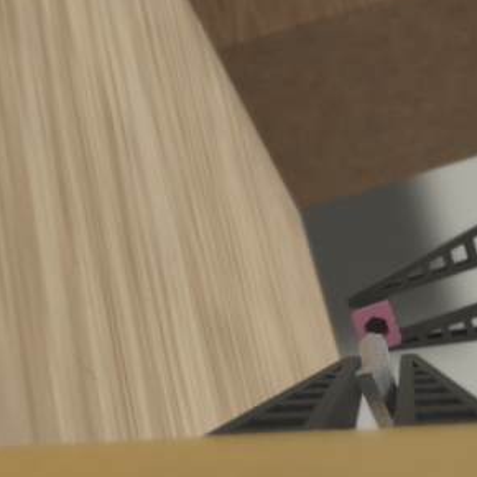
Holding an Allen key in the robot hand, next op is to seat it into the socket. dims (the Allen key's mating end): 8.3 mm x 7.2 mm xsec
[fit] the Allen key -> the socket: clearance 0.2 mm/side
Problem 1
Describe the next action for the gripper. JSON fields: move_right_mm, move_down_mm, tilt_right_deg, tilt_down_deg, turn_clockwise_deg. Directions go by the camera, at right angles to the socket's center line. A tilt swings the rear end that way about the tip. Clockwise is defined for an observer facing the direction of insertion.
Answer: {"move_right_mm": 0.6, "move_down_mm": -2.0, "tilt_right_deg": -3, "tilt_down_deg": 1, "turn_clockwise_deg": 4}
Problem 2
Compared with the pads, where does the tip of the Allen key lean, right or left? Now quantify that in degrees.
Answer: 4.4° left
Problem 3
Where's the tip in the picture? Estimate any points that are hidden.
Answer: [373, 345]
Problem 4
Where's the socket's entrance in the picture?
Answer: [376, 329]
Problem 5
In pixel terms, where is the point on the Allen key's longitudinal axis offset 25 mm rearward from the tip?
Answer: [375, 361]
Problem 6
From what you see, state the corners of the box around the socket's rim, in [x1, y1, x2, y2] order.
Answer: [363, 316, 389, 341]
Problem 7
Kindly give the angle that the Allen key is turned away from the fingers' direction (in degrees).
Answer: 4.7
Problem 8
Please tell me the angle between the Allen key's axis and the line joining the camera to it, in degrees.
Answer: 9.9
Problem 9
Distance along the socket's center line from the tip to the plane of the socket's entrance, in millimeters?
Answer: Hard to tell when looking along the axis: probably 7 to 28 mm. A side view would settle it.
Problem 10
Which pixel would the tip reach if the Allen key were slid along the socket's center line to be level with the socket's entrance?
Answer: [374, 335]
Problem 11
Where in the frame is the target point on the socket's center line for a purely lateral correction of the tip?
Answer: [375, 338]
